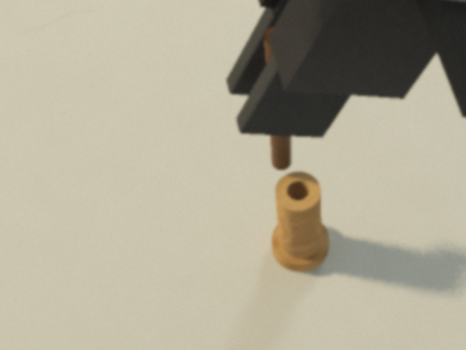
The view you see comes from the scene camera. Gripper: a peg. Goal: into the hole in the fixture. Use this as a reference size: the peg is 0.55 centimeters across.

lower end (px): [281, 161]
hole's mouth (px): [297, 190]
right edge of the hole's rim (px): [309, 189]
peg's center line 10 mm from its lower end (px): [280, 143]
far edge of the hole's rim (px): [297, 181]
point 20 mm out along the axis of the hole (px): [295, 148]
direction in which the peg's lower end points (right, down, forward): [-0.06, 0.51, 0.86]
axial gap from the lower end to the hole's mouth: 2.5 mm
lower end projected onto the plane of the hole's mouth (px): [281, 166]
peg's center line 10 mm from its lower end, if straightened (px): [280, 140]
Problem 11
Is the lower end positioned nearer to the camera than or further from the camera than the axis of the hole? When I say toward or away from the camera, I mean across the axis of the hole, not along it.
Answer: further
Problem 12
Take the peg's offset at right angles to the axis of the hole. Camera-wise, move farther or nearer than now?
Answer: Nearer
